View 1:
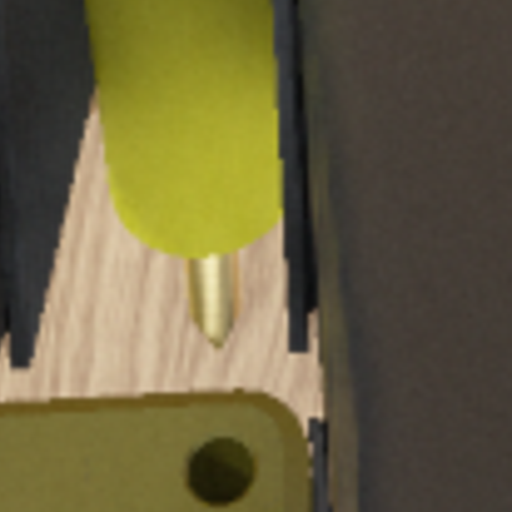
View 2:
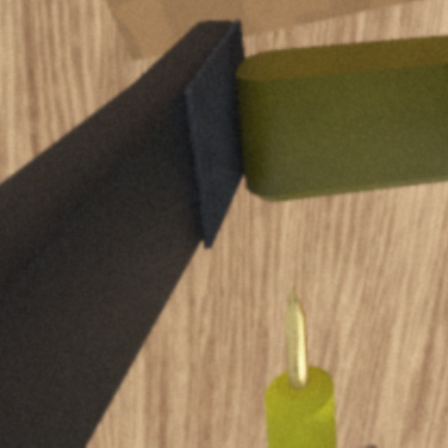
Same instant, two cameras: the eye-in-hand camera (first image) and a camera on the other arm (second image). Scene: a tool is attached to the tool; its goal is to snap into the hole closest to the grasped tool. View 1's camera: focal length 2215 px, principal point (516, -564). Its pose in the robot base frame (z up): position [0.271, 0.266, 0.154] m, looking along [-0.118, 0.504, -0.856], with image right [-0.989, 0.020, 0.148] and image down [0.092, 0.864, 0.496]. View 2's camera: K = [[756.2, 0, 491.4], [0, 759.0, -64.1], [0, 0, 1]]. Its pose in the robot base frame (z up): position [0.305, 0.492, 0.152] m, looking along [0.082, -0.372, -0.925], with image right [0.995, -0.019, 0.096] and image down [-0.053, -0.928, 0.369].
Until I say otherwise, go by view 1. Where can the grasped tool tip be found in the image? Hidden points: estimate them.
(218, 347)
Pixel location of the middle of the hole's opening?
(220, 468)
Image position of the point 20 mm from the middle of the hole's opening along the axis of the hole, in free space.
(197, 355)
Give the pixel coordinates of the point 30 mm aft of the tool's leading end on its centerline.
(196, 77)
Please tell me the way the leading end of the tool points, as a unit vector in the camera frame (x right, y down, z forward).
[-0.04, 0.78, 0.62]
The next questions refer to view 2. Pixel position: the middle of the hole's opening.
(292, 175)
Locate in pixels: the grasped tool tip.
(293, 287)
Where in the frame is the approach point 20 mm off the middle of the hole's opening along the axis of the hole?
(301, 290)
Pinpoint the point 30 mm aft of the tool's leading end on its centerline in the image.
(302, 437)
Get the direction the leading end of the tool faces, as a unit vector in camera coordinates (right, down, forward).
[0.01, -0.97, -0.23]
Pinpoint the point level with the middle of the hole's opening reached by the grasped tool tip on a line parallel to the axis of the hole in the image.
(284, 174)
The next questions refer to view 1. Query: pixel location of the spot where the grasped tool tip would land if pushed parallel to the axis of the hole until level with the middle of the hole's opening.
(239, 459)
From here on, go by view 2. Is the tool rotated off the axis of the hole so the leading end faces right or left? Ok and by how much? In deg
right, 1°
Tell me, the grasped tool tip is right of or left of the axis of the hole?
left
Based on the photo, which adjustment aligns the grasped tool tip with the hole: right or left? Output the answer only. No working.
right
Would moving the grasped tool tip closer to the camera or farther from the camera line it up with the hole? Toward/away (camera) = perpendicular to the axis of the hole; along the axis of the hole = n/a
closer
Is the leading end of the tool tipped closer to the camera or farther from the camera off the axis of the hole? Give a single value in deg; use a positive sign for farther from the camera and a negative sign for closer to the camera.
-7
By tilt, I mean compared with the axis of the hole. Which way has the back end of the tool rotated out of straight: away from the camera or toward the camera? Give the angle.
Away from the camera, 7°
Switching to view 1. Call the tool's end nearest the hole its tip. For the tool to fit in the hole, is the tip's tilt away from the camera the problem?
No
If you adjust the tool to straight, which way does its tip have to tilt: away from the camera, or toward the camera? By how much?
Away from the camera, 6 degrees
